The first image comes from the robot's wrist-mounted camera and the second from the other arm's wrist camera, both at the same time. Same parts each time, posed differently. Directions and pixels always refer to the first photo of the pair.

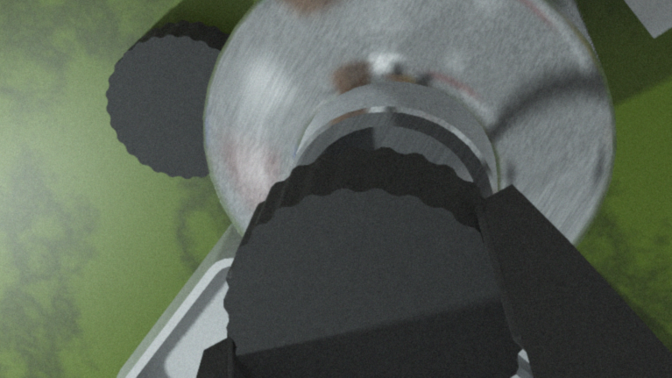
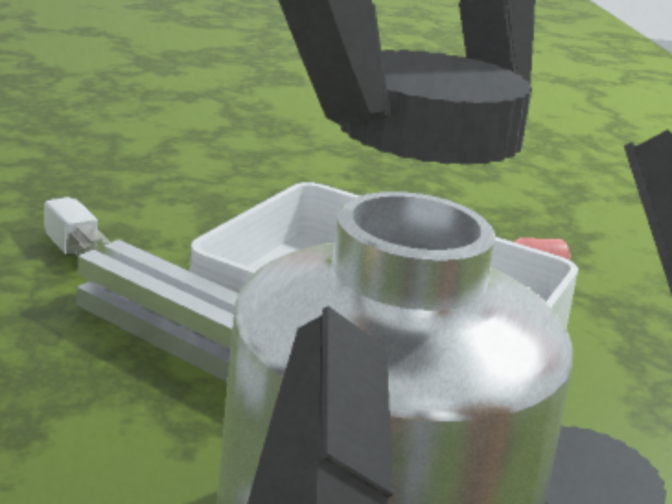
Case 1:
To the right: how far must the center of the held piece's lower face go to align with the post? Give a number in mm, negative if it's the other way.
0
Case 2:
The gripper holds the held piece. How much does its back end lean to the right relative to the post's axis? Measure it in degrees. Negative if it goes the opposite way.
0.0
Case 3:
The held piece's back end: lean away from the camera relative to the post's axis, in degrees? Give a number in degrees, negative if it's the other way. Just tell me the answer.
0.0
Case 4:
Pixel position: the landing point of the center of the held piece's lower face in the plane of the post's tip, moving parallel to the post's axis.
[388, 205]

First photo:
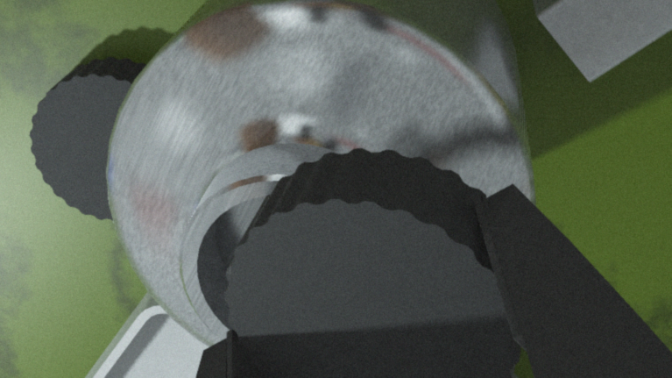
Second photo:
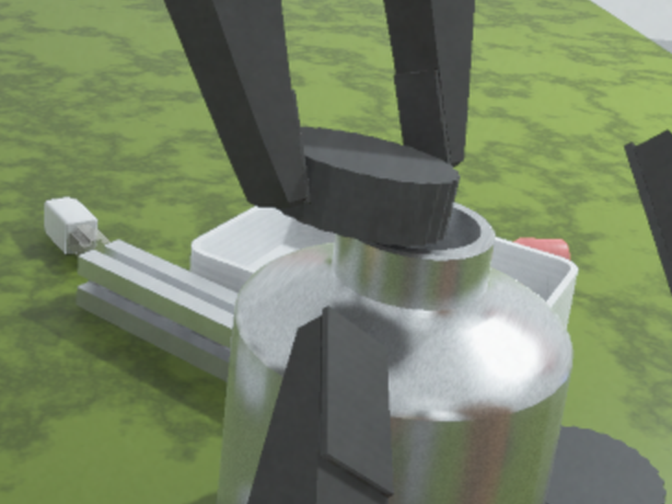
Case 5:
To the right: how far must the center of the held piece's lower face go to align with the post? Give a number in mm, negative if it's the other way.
-15
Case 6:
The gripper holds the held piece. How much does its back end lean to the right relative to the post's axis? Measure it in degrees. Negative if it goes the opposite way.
-5.7
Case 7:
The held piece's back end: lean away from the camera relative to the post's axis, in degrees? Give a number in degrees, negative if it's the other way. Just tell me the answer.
+7.6
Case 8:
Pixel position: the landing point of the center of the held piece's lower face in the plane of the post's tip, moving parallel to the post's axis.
[386, 254]
